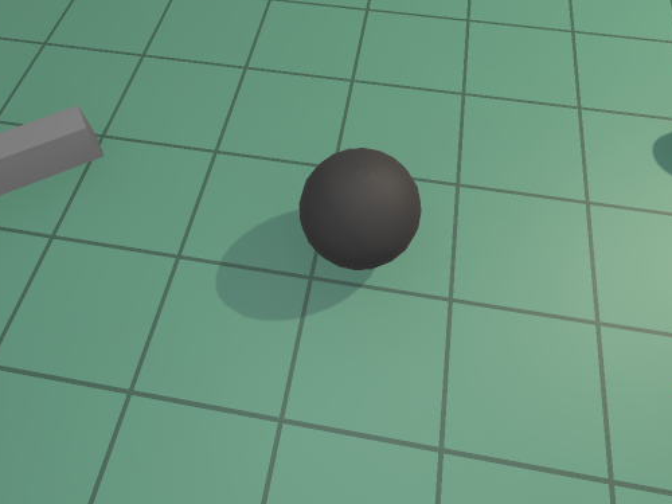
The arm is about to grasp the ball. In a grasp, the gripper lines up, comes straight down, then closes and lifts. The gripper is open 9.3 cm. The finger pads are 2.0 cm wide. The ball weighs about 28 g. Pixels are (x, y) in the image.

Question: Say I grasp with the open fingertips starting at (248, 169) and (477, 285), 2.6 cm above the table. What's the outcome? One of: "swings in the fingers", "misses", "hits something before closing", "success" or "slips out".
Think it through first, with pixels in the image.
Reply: Way in: clear.
The fingers overlap it by 1.9 cm from their tips.
Width at the pads: 4.2 cm
Once gripped, the pads press on it about 10° from head-on.
Weight: about 28 g
Center of mass: (359, 209), 0.8 cm horizontally from the middle of where it's gripped
The pads can hold that.
Answer: success
